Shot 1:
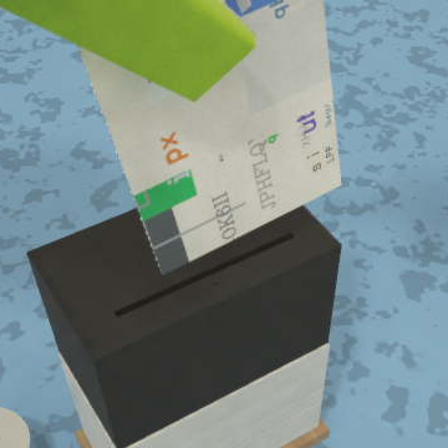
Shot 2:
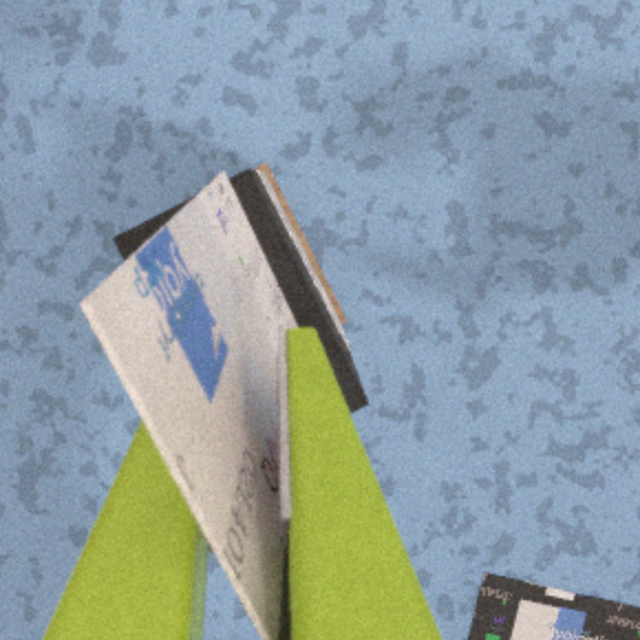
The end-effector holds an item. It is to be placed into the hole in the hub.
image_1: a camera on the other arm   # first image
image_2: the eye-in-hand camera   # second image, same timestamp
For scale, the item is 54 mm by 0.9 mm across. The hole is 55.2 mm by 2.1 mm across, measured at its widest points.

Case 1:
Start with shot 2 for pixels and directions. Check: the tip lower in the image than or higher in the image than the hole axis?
Higher
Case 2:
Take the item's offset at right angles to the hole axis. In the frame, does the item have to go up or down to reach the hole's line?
It has to go down in the frame.
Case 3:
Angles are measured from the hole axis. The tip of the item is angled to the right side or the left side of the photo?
It is angled to the right side.
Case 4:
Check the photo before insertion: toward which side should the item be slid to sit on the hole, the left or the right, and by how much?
The right, 4 mm
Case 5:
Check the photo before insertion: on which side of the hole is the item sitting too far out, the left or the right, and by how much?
The left, 4 mm
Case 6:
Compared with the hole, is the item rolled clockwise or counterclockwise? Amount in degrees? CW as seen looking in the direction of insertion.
Clockwise, 3.2°
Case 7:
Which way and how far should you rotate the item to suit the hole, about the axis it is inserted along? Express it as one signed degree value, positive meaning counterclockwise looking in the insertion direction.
+3.2°
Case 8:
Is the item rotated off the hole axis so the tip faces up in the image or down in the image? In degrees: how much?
Up, 9.7°
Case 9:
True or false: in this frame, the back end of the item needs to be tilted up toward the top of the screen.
True
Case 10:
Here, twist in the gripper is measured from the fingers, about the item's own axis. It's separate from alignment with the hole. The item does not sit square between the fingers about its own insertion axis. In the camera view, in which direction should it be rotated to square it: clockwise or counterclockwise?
Clockwise
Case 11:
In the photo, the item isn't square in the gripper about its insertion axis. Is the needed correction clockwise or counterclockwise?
Clockwise
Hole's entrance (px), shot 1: (208, 272)
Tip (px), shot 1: (254, 228)
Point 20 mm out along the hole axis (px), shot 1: (204, 218)
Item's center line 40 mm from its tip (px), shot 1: (224, 95)
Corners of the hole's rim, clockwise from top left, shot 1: (114, 311), (289, 232), (294, 237), (118, 317)
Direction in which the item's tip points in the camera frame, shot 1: [0.16, 0.63, 0.76]
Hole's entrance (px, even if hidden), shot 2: (281, 302)
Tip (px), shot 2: (267, 265)
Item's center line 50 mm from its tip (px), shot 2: (242, 357)
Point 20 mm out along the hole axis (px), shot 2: (280, 321)
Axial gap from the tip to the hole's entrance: 12 mm
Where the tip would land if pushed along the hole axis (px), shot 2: (268, 258)
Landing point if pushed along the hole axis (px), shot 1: (253, 260)
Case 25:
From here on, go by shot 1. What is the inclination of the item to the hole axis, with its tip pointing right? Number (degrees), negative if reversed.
9.8
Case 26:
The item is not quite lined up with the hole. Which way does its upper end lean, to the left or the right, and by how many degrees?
To the left, 9.8°
